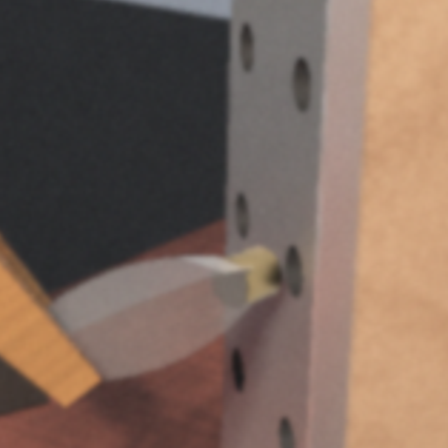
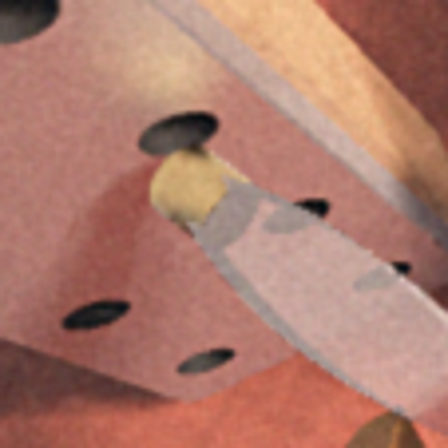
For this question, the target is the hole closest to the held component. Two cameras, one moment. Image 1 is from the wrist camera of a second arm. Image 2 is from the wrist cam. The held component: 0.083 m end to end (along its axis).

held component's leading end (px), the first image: (264, 270)
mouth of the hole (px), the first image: (294, 271)
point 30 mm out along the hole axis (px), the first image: (113, 290)
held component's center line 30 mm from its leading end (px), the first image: (126, 322)
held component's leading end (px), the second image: (179, 177)
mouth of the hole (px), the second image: (179, 134)
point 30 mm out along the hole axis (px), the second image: (260, 380)
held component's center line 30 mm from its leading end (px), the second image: (378, 331)
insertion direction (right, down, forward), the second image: [-0.35, -0.85, 0.40]
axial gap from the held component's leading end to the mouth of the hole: 0.48 cm
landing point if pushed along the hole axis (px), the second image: (167, 140)
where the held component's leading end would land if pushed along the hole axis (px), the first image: (291, 268)
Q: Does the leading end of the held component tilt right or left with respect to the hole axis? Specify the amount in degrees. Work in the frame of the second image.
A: left, 28.0 degrees
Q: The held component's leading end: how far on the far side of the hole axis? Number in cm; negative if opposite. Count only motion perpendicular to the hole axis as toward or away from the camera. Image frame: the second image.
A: +0.04
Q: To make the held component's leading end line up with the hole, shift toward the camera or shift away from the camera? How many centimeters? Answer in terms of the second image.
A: toward, 0.04 cm
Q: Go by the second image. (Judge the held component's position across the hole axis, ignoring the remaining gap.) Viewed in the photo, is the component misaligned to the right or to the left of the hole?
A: Left
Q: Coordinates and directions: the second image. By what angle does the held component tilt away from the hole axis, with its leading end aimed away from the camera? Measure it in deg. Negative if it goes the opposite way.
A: +11.2
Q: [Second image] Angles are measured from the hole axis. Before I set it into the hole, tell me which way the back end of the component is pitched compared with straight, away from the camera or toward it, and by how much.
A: Toward the camera by 11.2°
